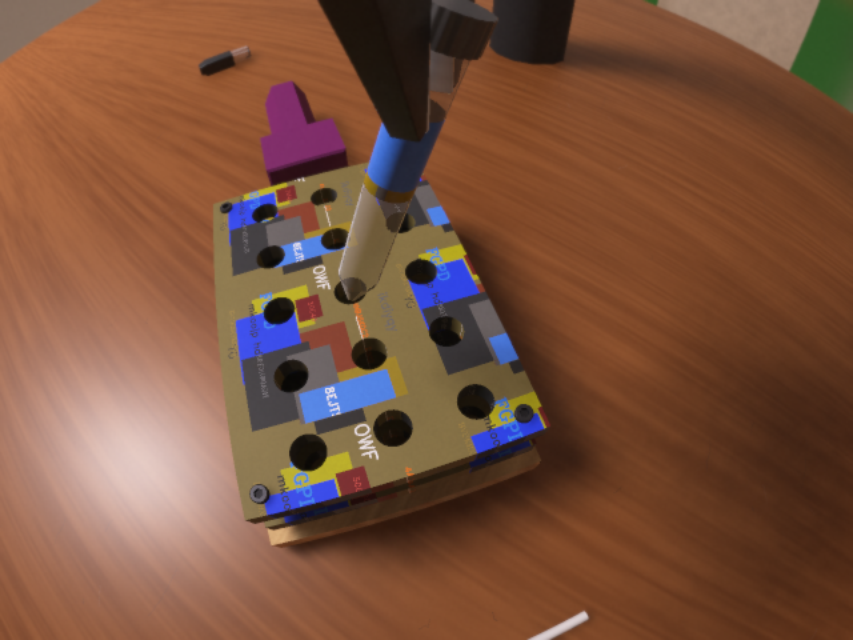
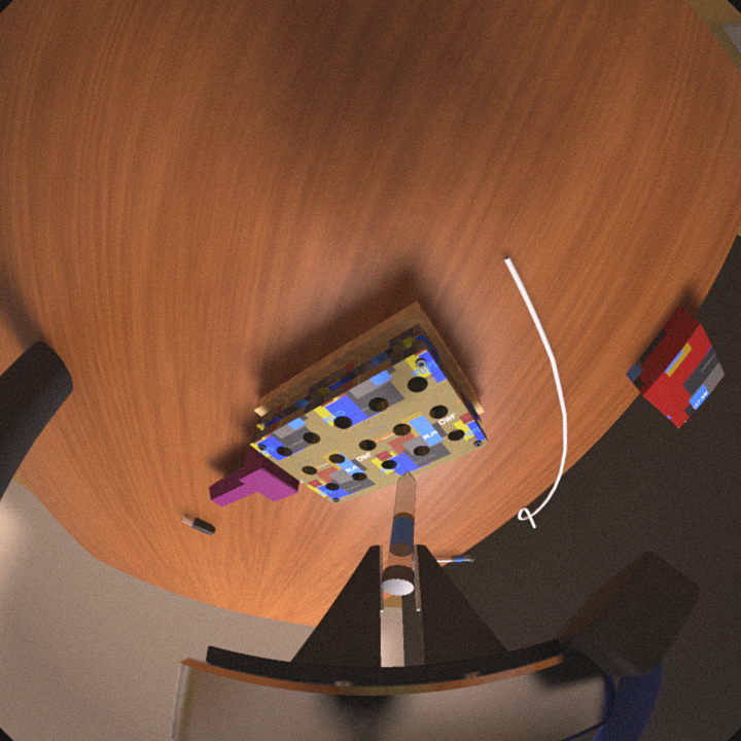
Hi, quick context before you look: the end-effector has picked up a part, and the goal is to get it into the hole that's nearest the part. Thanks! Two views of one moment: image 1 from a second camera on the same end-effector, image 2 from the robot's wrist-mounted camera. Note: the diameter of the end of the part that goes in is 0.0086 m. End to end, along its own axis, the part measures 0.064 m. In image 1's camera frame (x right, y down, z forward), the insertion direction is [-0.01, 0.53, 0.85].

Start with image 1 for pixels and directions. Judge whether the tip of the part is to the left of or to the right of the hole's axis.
left
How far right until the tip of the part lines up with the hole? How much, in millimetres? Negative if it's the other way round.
1.1
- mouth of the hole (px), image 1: [369, 353]
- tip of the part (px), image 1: [351, 297]
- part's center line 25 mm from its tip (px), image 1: [379, 213]
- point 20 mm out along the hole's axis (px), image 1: [360, 313]
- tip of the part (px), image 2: [407, 472]
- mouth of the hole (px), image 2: [401, 429]
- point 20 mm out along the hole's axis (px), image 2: [404, 459]
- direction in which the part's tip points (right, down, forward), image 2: [0.14, -0.33, 0.93]
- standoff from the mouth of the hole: 27.5 mm
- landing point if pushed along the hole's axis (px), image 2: [403, 430]
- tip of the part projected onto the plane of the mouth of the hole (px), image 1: [365, 355]
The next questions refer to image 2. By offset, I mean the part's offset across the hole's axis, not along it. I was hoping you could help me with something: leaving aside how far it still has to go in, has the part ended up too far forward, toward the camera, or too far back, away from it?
back
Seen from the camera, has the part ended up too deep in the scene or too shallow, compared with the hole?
Too deep
